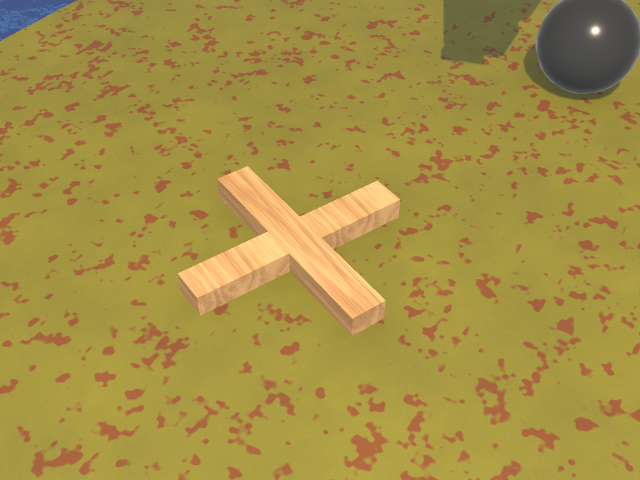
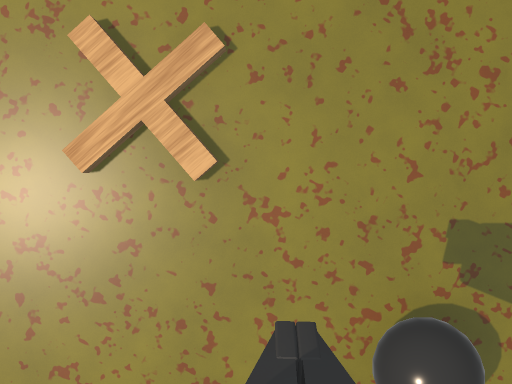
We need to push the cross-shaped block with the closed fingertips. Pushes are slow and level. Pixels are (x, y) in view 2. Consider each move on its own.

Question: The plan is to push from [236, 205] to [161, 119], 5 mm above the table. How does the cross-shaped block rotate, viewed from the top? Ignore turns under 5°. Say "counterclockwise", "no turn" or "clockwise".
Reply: no turn

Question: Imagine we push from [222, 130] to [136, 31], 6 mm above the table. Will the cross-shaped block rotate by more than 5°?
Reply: Yes

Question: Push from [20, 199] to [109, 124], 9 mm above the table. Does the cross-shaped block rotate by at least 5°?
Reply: No
